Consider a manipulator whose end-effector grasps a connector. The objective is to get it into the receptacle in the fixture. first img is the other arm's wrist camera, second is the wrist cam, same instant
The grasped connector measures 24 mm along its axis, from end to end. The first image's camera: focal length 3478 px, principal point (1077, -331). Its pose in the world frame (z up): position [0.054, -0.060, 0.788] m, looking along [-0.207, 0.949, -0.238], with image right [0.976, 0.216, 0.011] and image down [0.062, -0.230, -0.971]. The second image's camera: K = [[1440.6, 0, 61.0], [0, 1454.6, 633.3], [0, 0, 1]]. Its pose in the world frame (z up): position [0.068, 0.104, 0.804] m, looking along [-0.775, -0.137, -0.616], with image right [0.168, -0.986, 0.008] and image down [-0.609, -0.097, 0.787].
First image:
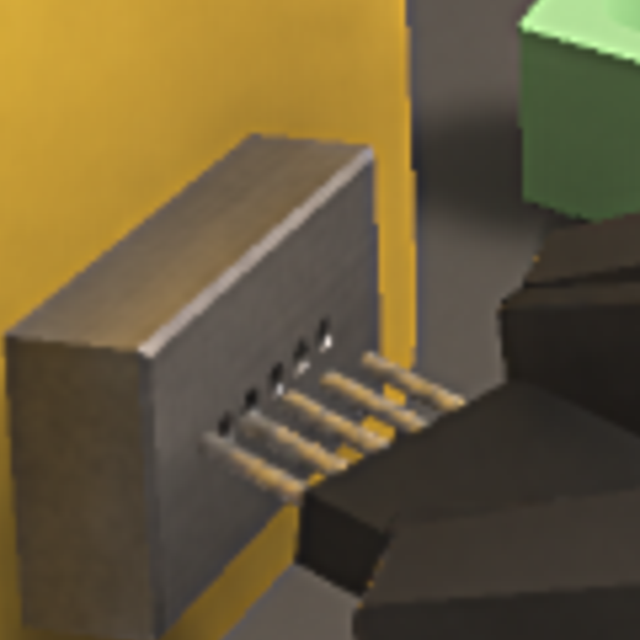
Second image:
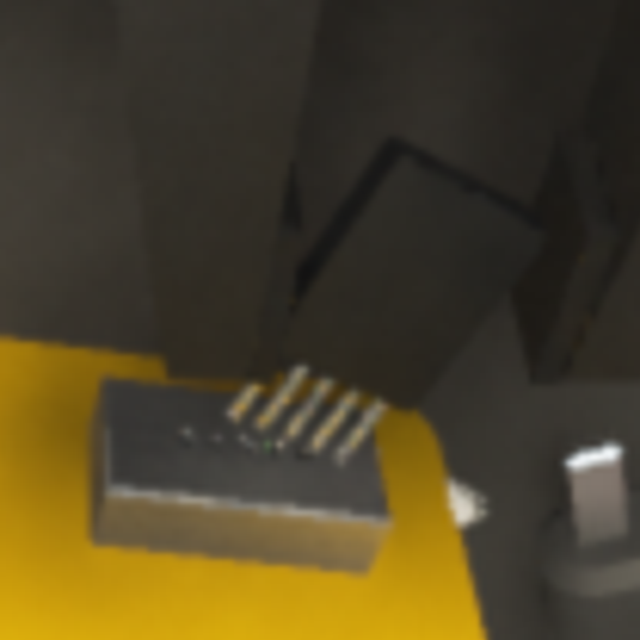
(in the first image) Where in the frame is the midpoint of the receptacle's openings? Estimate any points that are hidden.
(276, 380)
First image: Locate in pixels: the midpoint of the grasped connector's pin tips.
(288, 401)
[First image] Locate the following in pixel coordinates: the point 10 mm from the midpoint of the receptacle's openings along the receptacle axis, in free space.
(485, 403)
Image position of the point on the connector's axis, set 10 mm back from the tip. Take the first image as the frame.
(460, 493)
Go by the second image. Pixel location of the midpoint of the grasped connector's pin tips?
(286, 438)
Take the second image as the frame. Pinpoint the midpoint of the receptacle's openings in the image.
(245, 446)
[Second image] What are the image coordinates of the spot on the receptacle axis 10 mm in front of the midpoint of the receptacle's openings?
(279, 353)
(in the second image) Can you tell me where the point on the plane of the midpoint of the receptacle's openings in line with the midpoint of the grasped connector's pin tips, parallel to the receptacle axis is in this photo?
(279, 454)
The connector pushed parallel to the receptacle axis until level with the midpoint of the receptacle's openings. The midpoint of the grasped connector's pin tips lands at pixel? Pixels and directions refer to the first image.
(247, 396)
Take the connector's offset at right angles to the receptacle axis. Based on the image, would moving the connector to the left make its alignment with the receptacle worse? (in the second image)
No
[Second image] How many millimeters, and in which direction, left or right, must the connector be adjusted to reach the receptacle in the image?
3 mm, left
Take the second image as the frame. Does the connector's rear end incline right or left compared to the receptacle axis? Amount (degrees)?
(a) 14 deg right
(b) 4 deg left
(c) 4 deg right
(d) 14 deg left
a
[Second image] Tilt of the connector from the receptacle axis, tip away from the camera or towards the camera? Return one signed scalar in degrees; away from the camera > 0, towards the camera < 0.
-16
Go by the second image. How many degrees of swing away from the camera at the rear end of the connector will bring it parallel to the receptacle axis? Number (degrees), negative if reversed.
-16
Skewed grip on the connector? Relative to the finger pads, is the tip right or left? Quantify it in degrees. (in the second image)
Left, 28 deg
